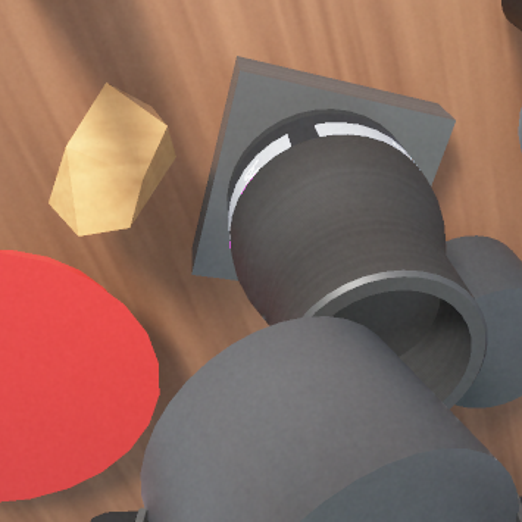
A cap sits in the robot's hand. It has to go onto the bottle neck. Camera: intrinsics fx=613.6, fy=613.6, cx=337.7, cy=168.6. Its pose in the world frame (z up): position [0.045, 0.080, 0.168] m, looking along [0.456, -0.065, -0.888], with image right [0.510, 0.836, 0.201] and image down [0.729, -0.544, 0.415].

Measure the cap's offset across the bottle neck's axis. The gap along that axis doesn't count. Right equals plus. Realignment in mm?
21.4 mm

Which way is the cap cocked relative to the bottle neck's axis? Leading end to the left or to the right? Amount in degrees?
left, 17°

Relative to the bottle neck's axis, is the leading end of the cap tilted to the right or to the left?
left

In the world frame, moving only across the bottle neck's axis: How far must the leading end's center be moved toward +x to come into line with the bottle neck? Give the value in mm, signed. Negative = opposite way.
7.5

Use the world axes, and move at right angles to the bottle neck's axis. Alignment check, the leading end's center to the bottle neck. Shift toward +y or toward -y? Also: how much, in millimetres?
+y, 20.0 mm

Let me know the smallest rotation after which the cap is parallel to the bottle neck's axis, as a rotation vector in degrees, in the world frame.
[16, -6, 0]

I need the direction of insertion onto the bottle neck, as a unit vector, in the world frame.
[0.00, 0.00, -1.00]

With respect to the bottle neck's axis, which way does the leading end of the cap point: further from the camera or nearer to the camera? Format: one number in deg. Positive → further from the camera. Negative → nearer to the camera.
0

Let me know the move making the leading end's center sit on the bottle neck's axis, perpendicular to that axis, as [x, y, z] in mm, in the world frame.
[7.5, 20.0, 0.0]

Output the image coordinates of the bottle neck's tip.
[387, 364]

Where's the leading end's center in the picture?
[282, 438]

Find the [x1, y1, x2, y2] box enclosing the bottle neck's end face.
[284, 276, 485, 440]

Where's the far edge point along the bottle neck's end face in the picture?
[402, 434]

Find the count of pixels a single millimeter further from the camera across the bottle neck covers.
4.0

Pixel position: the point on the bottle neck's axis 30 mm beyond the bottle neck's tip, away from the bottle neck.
[444, 509]

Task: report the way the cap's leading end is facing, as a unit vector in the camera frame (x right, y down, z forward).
[-0.47, -0.32, 0.82]

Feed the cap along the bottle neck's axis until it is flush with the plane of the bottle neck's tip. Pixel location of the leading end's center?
[276, 397]

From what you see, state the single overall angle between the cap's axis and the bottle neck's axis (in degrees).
17°
